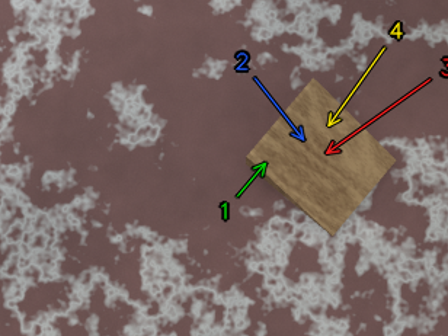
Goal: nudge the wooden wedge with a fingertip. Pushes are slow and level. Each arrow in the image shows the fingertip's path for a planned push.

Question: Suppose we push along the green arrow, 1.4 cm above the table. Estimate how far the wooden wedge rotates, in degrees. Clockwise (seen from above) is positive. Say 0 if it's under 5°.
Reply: 10
